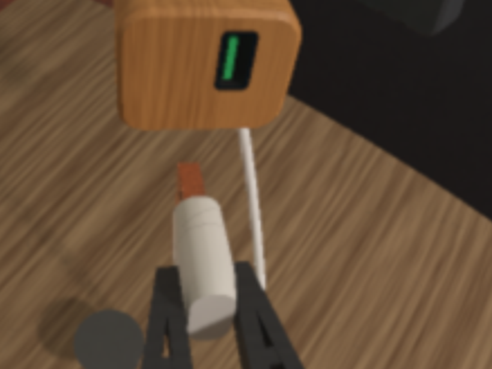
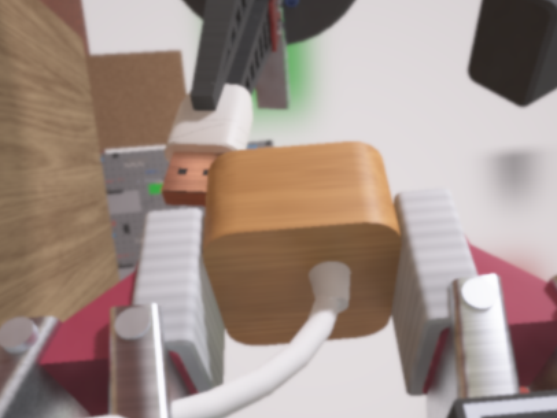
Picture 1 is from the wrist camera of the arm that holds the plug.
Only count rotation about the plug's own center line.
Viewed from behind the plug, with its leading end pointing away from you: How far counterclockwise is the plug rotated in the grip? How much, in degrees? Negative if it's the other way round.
0
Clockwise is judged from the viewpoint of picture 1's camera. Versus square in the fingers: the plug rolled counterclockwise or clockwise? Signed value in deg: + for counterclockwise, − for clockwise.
0
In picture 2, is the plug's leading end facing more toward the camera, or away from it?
Toward
